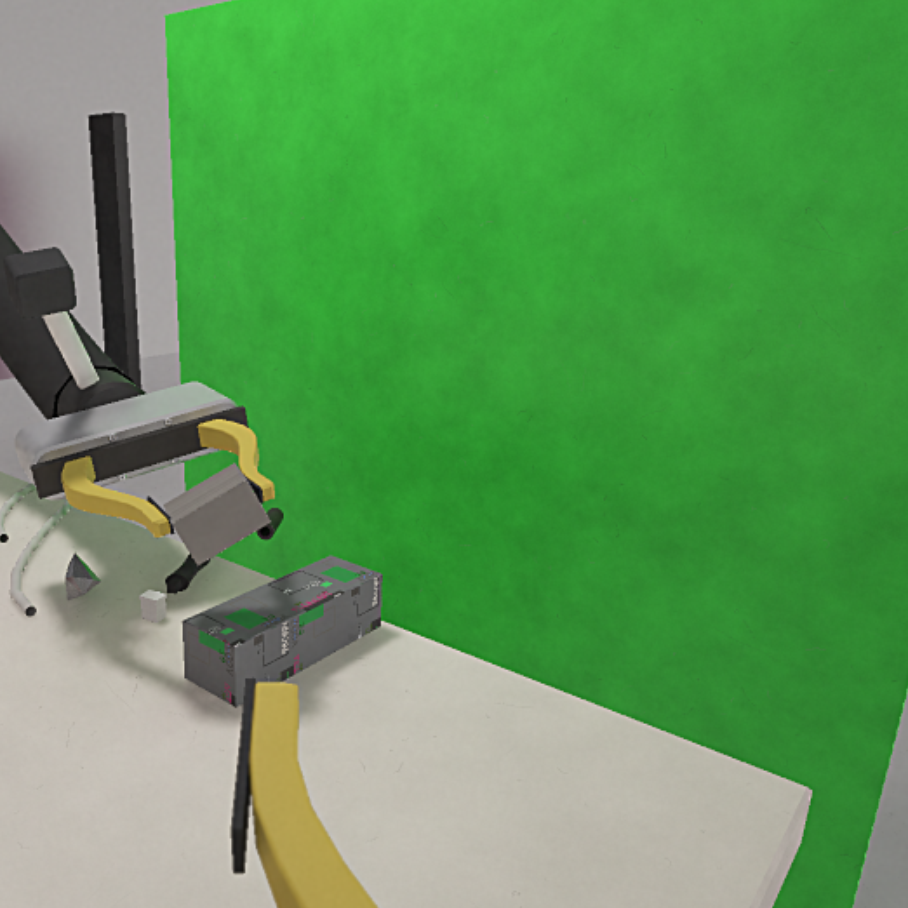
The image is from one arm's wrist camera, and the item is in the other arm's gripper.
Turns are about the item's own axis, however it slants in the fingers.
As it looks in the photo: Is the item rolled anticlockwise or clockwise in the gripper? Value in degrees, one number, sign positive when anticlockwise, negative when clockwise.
18.1
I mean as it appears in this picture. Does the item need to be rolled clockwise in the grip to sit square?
yes
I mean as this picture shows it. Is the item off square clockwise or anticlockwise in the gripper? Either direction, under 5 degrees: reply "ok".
anticlockwise
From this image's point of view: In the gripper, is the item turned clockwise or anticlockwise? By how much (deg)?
anticlockwise, 18.1 degrees
